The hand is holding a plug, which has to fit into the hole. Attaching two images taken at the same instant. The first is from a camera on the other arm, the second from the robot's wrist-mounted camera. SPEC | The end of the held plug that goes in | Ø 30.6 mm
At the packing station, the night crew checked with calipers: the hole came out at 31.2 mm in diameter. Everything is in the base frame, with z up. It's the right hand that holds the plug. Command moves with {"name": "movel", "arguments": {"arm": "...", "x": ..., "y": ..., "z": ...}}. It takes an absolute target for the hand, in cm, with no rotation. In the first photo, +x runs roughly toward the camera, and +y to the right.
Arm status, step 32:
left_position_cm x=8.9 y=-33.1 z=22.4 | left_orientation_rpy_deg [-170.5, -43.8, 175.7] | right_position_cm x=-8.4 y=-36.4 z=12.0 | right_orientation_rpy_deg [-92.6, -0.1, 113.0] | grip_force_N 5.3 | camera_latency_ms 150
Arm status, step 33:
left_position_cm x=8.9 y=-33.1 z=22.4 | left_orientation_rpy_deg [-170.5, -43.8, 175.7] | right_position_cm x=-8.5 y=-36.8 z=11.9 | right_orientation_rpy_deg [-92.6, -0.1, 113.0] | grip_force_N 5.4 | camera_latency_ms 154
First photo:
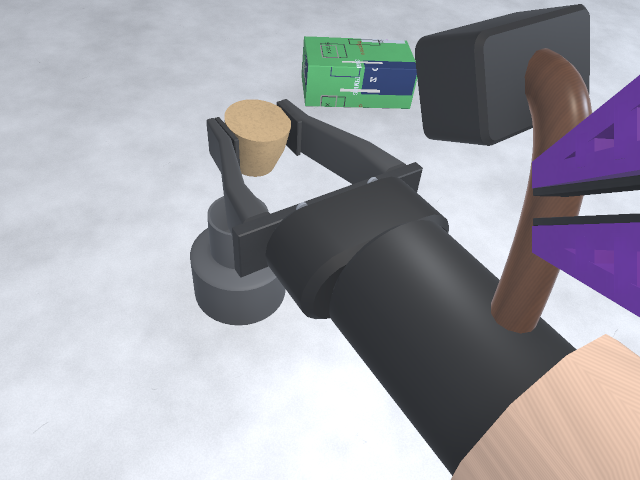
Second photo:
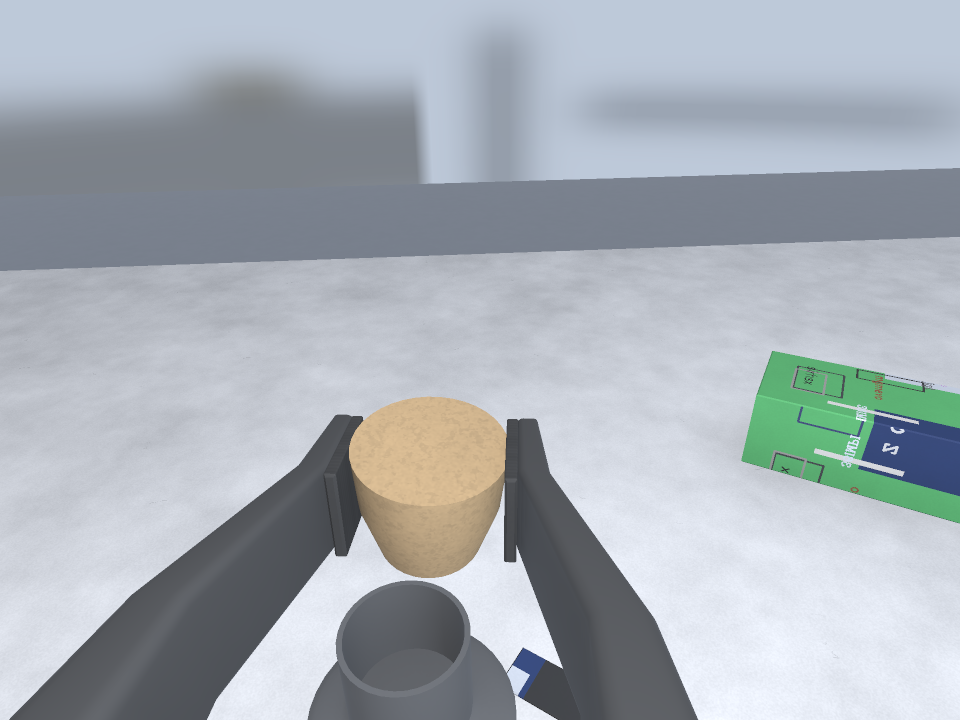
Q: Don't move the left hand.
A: {"name": "movel", "arguments": {"arm": "left", "x": 8.9, "y": -33.1, "z": 22.4}}
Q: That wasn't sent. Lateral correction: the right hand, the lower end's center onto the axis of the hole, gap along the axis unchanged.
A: {"name": "movel", "arguments": {"arm": "right", "x": -8.2, "y": -37.6, "z": 11.9}}
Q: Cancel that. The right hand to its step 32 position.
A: {"name": "movel", "arguments": {"arm": "right", "x": -8.4, "y": -36.4, "z": 12.0}}
